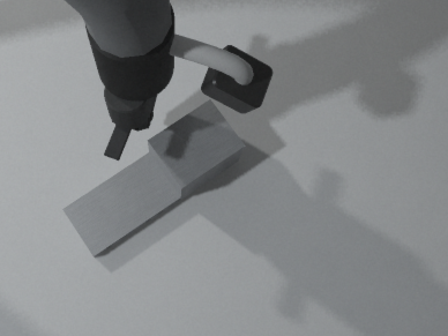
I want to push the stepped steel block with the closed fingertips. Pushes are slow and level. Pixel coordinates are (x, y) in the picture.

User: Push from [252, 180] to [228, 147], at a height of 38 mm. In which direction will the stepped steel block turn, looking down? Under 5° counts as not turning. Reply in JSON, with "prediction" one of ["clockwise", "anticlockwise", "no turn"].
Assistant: {"prediction": "anticlockwise"}
